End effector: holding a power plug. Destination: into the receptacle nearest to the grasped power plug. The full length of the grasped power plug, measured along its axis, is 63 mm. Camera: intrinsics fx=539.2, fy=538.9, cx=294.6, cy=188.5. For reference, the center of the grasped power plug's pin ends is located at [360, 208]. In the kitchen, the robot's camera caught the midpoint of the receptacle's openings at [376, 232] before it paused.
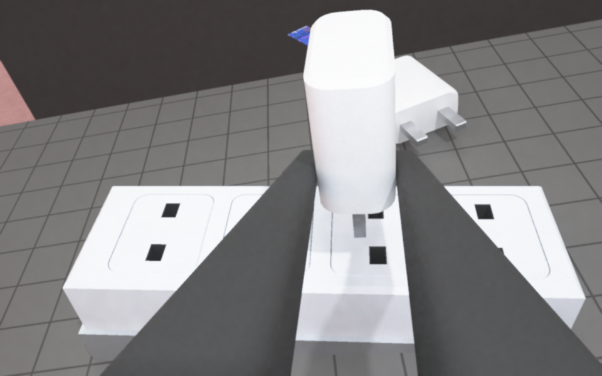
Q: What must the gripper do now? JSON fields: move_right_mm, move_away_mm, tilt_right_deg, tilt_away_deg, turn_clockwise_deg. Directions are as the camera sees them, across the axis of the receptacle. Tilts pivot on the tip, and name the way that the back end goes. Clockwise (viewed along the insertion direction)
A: {"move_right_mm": 6.0, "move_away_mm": 0.5, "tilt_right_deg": 4, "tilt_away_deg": 0, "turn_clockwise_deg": -1}

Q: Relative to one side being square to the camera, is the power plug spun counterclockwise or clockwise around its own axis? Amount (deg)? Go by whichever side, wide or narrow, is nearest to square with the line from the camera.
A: Clockwise, 3°
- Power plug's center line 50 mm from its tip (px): [352, 84]
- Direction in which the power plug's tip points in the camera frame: [0.13, 0.74, 0.66]
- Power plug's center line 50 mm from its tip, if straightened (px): [362, 83]
